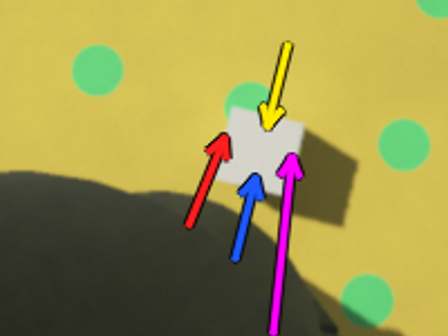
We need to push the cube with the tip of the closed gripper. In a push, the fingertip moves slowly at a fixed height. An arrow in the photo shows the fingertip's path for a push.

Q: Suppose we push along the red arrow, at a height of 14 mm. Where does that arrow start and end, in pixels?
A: From (188, 224) to (224, 137)

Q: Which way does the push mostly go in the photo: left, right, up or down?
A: up

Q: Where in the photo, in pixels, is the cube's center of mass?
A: (262, 151)

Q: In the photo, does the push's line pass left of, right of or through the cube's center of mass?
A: Left of it

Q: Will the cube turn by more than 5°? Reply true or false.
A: true
